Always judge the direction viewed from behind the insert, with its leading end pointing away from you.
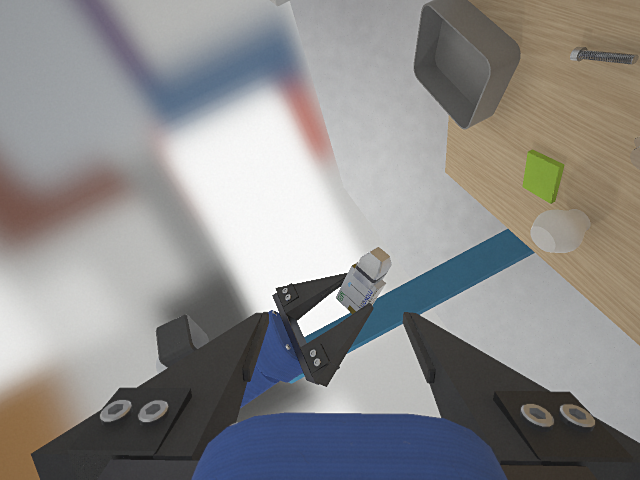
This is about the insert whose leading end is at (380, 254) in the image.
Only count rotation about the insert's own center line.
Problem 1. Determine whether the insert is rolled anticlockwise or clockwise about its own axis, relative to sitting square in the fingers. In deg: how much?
22° clockwise
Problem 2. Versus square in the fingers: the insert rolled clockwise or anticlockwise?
Clockwise
